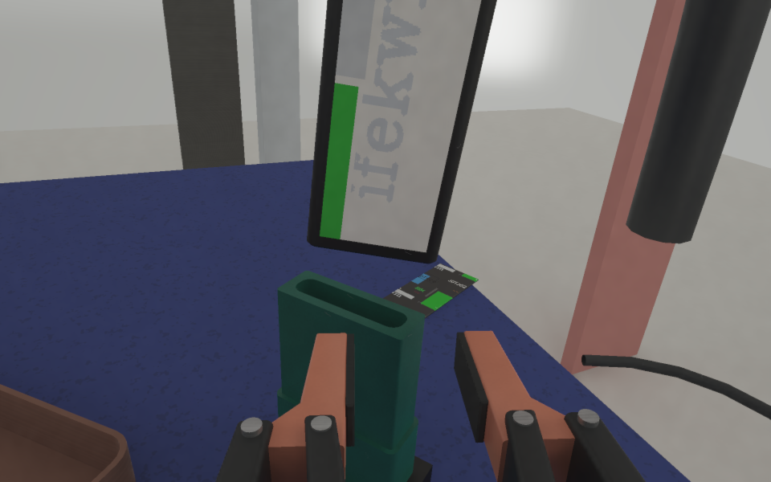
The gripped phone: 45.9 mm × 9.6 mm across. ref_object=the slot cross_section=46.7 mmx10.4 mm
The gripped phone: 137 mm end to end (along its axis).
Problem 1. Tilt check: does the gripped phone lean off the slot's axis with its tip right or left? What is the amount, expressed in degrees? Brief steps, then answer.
Tip at (372, 250)
50 mm back along its center line: (394, 108)
If it were straight, that would be at (379, 105)
The difference has a component of 14.9 px right
At about 3.27 px/mm, that's 14.9 / 3.27 = 4.6 mm
Its top leans asin(4.6 / 50) = 5° that way, so its tip points left
So: Left, 5°
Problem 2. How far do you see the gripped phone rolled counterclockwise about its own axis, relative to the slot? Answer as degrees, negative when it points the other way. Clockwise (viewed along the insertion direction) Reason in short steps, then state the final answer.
Across its tip, its midline runs from (310, 240) to (433, 259)
Matched to the slot, that would run from (322, 228) to (426, 274)
So it's rolled about 29° counterclockwise
So: 29
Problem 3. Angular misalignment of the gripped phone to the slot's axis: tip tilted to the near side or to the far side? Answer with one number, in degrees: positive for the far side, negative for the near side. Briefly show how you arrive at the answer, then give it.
If it were straight, the gripped phone would be seen about 63° from end-on
It's seen about 60° from end-on
Its top leans 63 - 60 = 3° to the near side, so its tip points to the far side
So: 3
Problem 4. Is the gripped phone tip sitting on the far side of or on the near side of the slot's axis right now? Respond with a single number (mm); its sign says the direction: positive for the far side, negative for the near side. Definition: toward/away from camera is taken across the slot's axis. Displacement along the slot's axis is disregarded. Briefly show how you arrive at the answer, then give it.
Tip at (372, 250), slot at (349, 301)
Gap along the axis ≈ 21.9 mm
Pushed straight in, it lands at (369, 302)
Its miss has a component of 0.3 px to the near side
Scale that way ≈ 1.49 px/mm
Offset = 0.3 / 1.49 = 0.2 mm
So: -0.2
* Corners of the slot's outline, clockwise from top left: (291, 287), (308, 276), (411, 316), (396, 330)
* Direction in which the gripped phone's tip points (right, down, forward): [-0.15, 0.86, 0.48]
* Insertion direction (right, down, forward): [-0.06, 0.90, 0.44]
